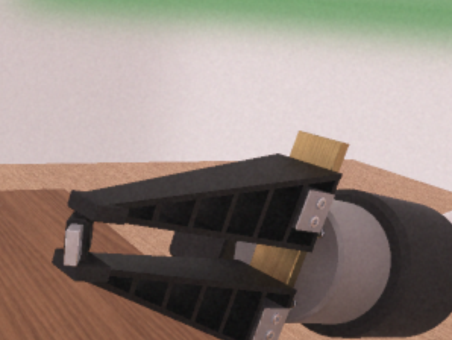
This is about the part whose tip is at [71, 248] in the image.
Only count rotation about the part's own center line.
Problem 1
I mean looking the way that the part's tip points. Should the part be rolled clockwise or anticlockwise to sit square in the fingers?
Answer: Anticlockwise
